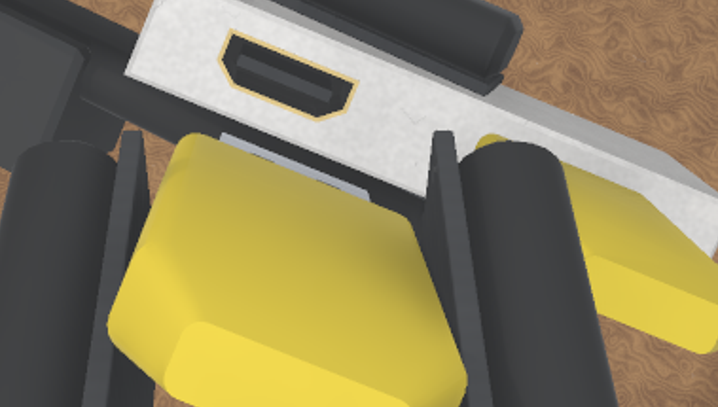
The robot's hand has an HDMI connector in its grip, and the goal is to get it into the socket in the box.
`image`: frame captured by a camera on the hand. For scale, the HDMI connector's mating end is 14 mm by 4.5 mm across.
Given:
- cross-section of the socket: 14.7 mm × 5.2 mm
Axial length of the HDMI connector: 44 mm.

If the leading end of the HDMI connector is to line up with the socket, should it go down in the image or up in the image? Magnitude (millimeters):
Up, 4.6 mm
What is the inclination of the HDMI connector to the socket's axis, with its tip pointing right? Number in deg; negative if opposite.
0
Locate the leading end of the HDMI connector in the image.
(285, 183)
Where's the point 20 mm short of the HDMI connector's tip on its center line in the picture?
(286, 254)
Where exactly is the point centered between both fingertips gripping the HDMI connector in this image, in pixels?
(287, 224)
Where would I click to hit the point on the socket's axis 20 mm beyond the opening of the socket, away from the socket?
(283, 117)
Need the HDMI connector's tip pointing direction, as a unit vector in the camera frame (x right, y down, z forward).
[-0.01, -0.10, 1.00]
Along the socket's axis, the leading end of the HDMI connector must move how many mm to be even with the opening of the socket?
Can't tell exactly from nearly end-on: about 24 to 38 mm. A side view would help.
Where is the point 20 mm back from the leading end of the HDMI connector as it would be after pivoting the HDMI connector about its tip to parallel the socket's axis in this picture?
(284, 256)
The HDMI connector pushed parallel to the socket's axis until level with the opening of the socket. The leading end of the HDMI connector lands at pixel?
(286, 119)
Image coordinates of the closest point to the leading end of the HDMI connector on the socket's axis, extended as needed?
(283, 133)
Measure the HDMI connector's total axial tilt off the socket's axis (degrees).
1 degree
